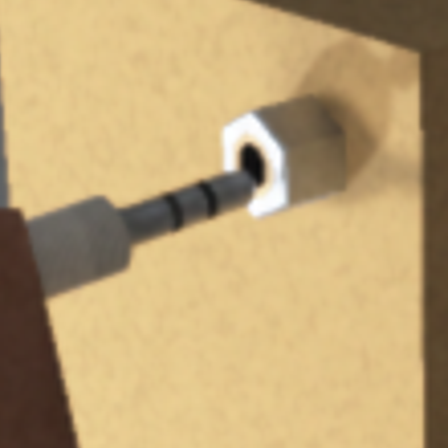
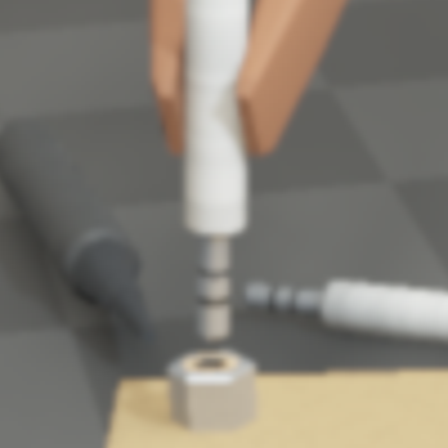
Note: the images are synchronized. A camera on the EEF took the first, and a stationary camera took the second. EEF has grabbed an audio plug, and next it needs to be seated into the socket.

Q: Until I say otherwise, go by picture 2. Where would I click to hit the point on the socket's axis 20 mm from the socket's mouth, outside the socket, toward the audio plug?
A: [198, 201]
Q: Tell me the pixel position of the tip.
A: [213, 335]
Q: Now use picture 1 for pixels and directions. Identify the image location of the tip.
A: [247, 185]
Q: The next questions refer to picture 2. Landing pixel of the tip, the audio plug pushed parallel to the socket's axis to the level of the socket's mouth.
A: [215, 356]
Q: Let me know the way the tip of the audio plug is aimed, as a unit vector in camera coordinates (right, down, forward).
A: [0.02, 0.98, 0.21]
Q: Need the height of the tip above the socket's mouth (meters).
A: 0.0027
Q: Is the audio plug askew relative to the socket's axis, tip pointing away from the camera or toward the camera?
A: away
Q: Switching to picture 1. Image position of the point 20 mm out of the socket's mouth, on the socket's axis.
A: [60, 219]
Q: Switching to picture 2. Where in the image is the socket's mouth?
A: [210, 364]
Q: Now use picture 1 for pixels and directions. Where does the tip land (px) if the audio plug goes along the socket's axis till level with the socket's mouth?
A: [272, 178]
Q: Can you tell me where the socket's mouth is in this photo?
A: [253, 165]
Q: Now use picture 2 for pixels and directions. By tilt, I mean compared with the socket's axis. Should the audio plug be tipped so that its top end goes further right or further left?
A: left
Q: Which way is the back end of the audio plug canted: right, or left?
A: It's canted right.
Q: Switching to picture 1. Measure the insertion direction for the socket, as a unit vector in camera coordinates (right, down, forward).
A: [0.88, -0.22, 0.42]
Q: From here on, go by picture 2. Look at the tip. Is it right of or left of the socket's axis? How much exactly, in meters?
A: 0.0006 m right
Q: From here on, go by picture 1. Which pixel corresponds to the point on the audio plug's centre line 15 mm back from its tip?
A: [99, 237]
